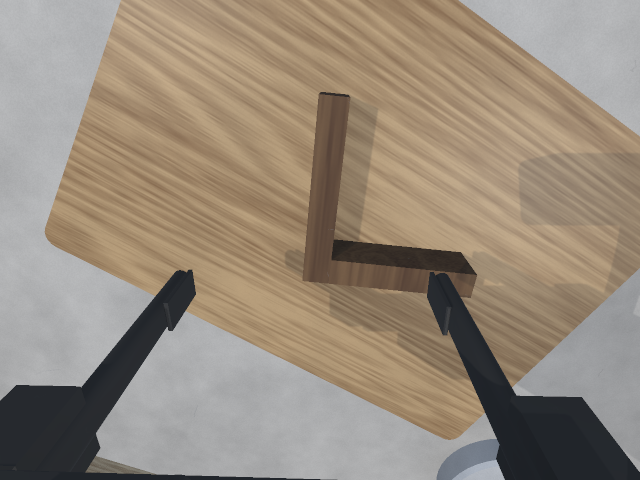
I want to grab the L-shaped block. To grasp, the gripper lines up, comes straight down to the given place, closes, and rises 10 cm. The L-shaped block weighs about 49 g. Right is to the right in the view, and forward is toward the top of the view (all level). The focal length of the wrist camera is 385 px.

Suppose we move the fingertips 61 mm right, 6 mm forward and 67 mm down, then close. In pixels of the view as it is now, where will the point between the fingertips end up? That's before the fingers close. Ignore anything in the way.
[420, 218]

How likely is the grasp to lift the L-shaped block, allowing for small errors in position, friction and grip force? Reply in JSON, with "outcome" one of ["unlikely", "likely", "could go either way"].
{"outcome": "unlikely"}
